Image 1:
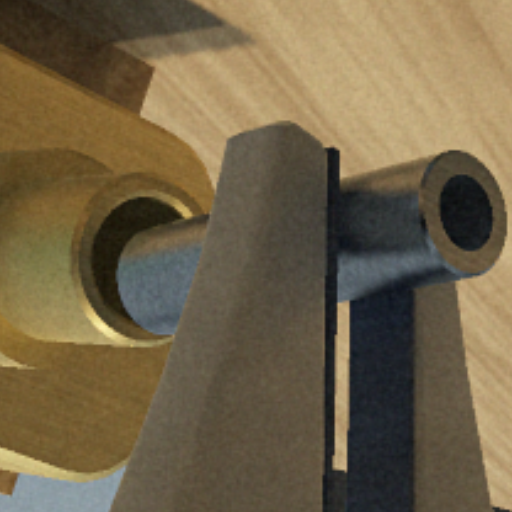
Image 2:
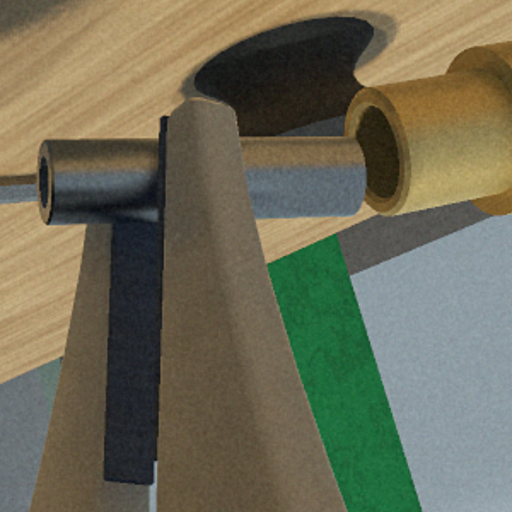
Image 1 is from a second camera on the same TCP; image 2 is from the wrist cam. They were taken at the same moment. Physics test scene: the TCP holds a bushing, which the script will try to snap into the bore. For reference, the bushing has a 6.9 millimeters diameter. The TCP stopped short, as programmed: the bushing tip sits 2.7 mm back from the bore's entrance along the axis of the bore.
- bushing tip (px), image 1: (162, 280)
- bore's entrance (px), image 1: (149, 259)
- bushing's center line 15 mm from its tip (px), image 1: (321, 245)
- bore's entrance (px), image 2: (373, 152)
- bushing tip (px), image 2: (349, 176)
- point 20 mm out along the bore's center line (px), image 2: (157, 193)
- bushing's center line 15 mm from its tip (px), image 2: (182, 179)
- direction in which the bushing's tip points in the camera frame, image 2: [0.95, -0.02, 0.31]
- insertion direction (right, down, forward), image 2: [0.92, -0.17, 0.34]
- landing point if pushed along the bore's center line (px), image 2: (377, 170)
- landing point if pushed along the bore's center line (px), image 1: (138, 280)
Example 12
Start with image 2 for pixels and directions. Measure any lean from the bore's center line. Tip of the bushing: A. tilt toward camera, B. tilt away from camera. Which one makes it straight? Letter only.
B
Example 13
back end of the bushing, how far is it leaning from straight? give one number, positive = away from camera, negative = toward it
+2°
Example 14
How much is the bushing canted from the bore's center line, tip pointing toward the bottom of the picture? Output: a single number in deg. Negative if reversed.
9
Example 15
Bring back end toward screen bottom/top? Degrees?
Toward screen bottom, 9°
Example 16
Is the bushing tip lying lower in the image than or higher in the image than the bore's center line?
lower
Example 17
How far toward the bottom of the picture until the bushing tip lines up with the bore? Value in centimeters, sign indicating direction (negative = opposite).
-0.2
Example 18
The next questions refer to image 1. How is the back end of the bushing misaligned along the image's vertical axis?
Tilted up
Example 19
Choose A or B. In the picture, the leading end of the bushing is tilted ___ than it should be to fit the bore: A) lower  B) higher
A
